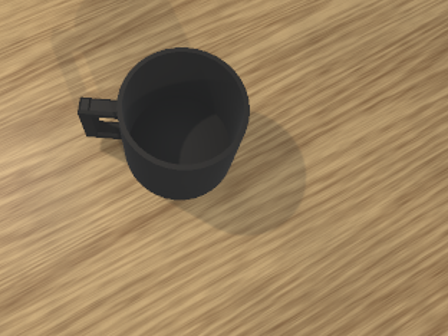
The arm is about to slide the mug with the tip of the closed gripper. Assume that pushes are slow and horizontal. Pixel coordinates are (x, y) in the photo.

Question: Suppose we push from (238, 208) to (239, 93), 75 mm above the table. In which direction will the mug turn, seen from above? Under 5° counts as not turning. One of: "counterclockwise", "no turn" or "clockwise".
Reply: counterclockwise
